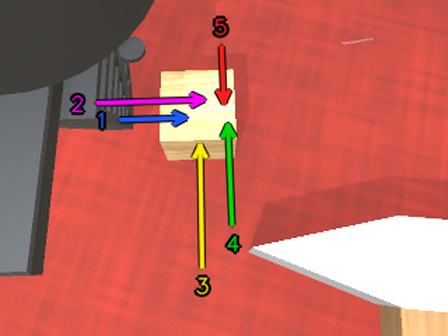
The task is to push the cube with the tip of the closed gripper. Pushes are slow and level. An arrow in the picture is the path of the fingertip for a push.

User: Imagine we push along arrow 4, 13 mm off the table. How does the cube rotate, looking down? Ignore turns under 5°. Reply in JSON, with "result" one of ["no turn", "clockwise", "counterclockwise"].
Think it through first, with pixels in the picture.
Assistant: The push goes from (232, 224) to (227, 125).
In the picture, it goes mostly up.
The center of mass is at (199, 116).
The push's line passes right of the center of mass.
Pushing up, right of the center of mass, turns it counterclockwise.
Answer: {"result": "counterclockwise"}
